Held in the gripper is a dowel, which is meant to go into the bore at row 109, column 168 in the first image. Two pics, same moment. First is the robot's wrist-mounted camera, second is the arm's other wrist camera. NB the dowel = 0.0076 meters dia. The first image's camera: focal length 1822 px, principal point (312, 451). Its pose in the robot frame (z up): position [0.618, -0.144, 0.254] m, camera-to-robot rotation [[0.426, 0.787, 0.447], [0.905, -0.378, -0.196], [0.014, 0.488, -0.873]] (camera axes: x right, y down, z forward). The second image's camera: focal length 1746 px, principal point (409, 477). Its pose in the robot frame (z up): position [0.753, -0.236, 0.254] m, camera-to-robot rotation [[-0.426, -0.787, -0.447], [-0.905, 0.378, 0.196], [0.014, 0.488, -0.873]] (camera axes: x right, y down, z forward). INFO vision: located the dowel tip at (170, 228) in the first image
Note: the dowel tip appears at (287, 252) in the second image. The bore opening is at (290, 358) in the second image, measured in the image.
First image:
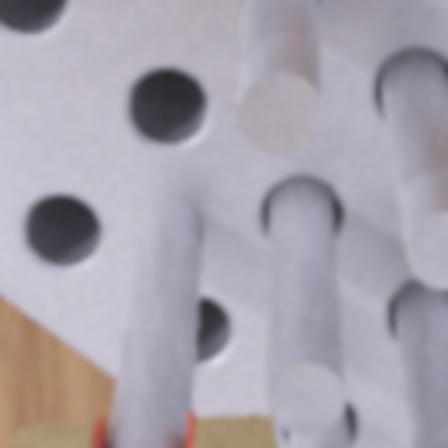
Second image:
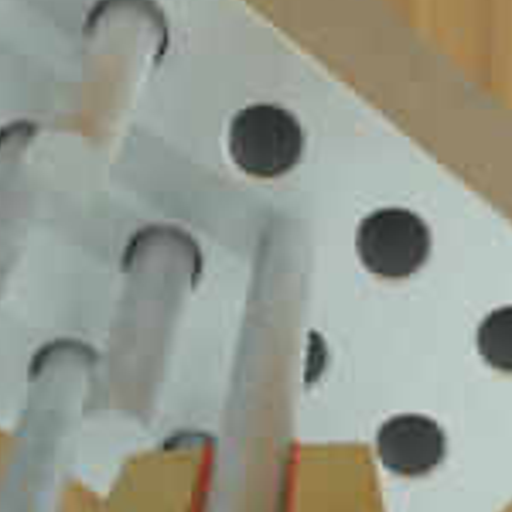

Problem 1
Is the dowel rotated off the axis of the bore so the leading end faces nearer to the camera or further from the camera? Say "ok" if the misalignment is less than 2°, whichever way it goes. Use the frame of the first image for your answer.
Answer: ok

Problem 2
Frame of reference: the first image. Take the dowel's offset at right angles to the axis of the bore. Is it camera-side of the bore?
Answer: No.

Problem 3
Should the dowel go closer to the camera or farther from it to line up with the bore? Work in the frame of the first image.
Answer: Closer

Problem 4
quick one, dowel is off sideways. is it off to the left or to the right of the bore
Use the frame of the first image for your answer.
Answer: to the right

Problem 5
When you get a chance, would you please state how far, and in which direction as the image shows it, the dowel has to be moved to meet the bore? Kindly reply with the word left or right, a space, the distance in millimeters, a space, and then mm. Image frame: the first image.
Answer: left 2.4 mm

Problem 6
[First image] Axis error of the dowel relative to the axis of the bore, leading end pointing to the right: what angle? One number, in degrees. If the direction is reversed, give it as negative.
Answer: -1

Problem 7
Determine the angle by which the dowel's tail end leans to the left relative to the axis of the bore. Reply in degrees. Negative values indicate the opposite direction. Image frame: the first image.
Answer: -1

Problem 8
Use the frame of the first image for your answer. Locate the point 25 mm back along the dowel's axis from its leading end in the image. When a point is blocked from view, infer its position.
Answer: (161, 318)

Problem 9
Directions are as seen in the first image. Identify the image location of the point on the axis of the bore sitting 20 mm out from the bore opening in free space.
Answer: (157, 171)

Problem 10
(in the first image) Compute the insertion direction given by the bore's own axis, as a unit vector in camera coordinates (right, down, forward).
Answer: [-0.01, -0.49, 0.87]

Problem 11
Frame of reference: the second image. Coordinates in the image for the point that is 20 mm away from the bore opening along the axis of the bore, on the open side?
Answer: (282, 431)

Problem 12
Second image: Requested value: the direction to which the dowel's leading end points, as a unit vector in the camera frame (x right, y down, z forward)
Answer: [0.00, -0.49, 0.87]

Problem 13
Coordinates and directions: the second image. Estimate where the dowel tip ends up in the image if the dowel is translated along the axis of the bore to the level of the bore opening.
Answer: (288, 251)

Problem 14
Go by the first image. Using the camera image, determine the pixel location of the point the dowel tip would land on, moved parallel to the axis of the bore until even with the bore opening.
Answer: (171, 227)

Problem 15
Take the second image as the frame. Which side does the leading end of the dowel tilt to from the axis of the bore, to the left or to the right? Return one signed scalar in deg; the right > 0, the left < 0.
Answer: 1
